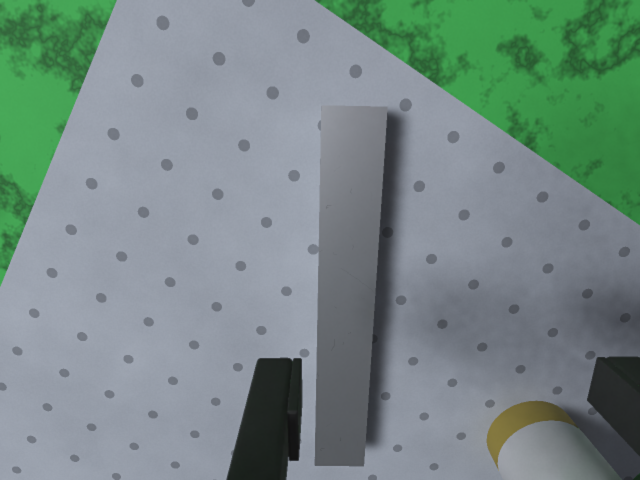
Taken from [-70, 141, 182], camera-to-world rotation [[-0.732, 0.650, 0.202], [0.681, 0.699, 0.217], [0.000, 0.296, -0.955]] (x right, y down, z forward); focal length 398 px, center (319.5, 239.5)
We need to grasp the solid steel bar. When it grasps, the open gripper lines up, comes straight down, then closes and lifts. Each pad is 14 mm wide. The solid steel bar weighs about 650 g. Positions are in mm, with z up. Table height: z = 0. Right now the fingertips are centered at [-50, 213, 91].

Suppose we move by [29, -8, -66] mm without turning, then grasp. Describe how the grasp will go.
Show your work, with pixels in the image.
Open fingertips: [247, 310] and [423, 309]
Their height above the table: 25 mm
Way in: clear.
Between the pads: nothing. They close 7 mm short of it.
Answer: The fingers miss it, and close on air.
